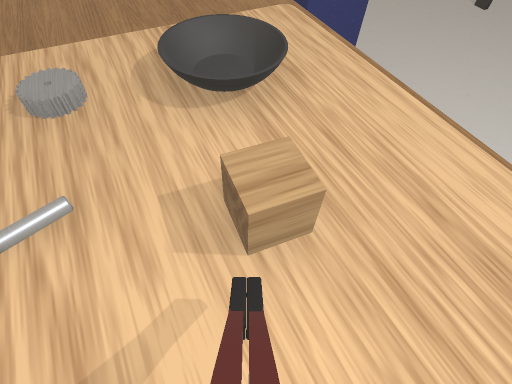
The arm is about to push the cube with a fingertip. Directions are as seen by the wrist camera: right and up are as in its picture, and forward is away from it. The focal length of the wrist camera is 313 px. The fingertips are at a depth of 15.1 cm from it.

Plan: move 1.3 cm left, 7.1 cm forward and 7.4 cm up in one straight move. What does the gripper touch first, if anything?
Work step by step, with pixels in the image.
Path of the gripper's tip: (246, 283) to (231, 150)
Height above the table: 3.0 cm to 1.9 cm
After 2.8 cm, a finger hits the cube at (248, 230).
Answer: The cube
